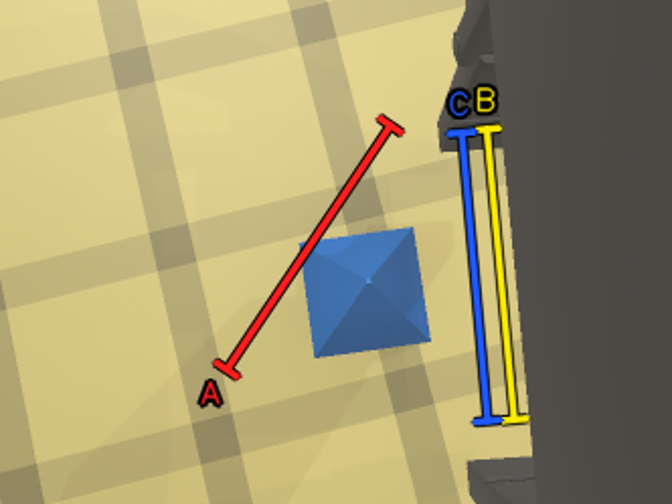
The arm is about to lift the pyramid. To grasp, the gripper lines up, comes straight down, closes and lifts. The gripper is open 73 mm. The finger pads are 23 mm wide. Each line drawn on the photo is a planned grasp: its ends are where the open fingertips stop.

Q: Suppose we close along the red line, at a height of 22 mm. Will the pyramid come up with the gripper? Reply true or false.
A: false
